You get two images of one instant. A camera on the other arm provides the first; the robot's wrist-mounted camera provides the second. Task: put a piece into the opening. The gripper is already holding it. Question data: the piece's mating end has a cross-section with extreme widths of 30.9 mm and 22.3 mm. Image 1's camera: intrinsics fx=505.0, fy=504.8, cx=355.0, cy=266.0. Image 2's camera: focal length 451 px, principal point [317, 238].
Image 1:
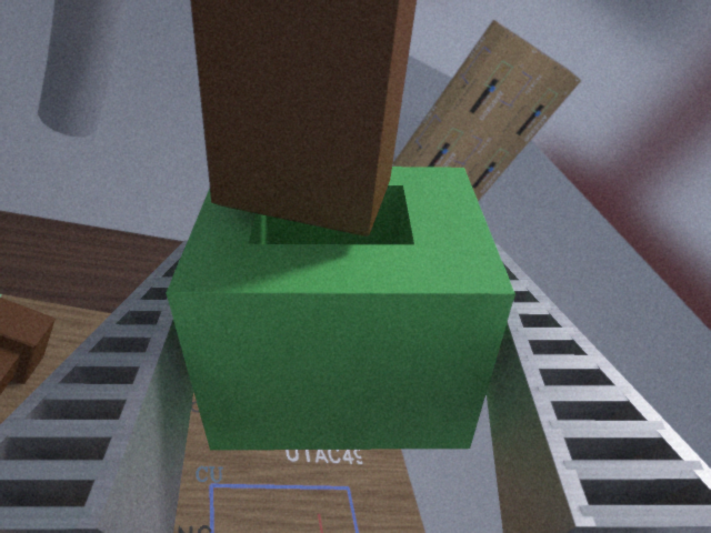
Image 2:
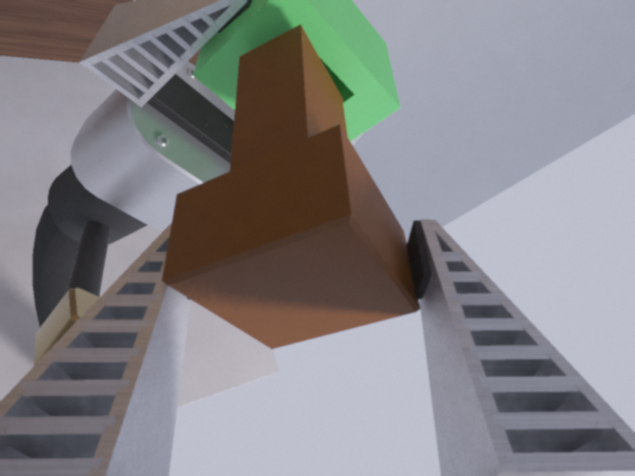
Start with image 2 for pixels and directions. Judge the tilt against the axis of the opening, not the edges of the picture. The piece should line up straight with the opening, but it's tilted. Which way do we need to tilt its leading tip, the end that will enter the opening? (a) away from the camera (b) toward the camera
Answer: a
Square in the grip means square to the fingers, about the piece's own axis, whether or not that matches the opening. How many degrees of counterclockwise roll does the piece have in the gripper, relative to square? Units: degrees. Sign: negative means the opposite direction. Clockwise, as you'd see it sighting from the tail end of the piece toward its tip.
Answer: 28.0
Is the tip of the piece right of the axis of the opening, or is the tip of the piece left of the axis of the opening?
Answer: left
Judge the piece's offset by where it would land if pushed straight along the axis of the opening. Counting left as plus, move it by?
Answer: -2.8 mm
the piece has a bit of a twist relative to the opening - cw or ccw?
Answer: cw
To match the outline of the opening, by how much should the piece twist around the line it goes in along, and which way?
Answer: Anticlockwise, 14.5°.
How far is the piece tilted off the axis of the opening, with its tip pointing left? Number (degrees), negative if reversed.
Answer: 2.4
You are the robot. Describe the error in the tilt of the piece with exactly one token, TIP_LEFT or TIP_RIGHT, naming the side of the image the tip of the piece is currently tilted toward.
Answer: TIP_LEFT
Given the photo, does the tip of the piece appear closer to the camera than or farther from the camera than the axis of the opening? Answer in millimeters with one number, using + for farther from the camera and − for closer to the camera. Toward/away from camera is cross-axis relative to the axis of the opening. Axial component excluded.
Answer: -4.8
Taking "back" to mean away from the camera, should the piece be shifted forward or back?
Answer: back
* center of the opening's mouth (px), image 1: [332, 212]
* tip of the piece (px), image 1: [306, 195]
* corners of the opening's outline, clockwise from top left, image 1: [263, 184], [403, 185], [414, 245], [248, 243]
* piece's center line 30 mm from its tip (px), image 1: [311, 41]
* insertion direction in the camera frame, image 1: [-0.02, 0.78, 0.62]
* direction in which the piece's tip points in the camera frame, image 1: [-0.09, 0.78, 0.62]
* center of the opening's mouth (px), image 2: [301, 84]
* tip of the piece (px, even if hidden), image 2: [293, 76]
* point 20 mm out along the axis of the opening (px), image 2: [301, 119]
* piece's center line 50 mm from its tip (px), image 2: [297, 186]
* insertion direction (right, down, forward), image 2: [-0.02, -0.78, 0.63]
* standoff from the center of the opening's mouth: 3.1 mm
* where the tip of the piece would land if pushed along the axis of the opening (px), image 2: [293, 71]
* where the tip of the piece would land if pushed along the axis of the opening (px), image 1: [306, 208]
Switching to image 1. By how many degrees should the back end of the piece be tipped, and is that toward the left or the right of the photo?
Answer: 3.7°, toward the left.
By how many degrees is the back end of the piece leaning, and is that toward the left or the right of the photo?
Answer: 3.7°, toward the right.
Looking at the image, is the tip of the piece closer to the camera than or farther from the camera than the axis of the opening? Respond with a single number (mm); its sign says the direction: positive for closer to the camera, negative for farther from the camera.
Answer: -1.6
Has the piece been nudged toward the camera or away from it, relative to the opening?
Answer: Away from it
